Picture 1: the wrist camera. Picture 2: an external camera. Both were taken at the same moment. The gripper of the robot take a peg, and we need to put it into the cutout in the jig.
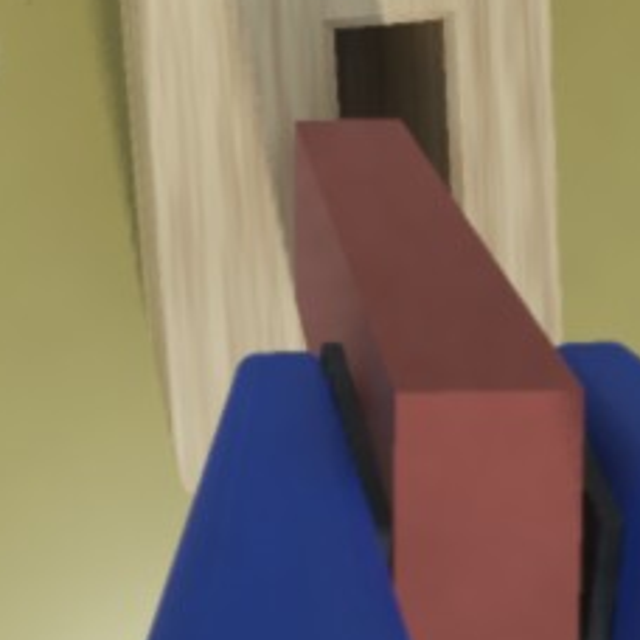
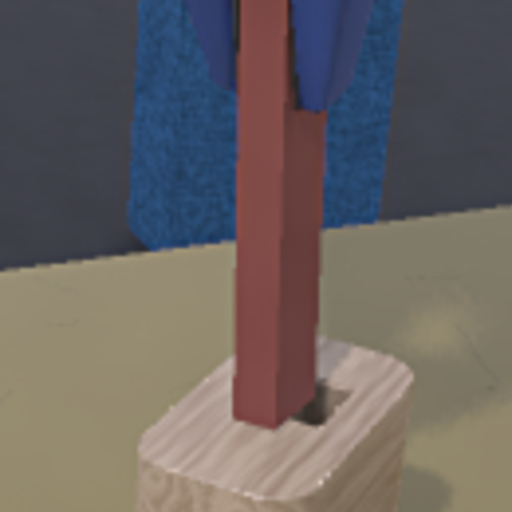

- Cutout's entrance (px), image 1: (395, 121)
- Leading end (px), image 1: (346, 211)
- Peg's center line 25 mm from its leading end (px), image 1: (374, 277)
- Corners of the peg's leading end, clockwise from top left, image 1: (294, 120), (399, 118), (398, 301), (295, 303)
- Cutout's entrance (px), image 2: (312, 400)
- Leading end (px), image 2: (274, 407)
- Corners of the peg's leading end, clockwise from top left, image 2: (232, 419), (273, 385), (315, 396), (274, 431)
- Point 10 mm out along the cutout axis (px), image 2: (317, 354)
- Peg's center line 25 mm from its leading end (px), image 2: (277, 287)
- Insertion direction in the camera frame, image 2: [-0.07, 0.88, 0.46]
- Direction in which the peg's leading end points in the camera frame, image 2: [-0.02, 0.90, 0.44]
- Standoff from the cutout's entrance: 0.4 mm
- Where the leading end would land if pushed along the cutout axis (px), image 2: (274, 409)
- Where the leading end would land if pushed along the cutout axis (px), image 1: (346, 210)
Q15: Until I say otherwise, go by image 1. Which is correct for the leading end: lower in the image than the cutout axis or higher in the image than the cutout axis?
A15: Lower
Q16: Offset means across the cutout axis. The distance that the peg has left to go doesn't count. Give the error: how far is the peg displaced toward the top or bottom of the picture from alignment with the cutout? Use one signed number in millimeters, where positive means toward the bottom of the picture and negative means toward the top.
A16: +8.0 mm
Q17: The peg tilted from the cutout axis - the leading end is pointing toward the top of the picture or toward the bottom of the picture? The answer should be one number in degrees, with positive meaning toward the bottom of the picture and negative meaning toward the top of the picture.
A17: -0.2
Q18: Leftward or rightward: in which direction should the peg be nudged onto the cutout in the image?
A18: Rightward
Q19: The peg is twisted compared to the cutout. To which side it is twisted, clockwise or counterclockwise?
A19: Clockwise
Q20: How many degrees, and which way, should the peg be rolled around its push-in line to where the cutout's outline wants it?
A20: 3.4° counterclockwise.
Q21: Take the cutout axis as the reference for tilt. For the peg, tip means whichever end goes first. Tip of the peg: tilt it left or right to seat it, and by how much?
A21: Left by 3.5°
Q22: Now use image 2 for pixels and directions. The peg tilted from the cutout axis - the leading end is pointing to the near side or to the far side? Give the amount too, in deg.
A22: 1.5° to the near side
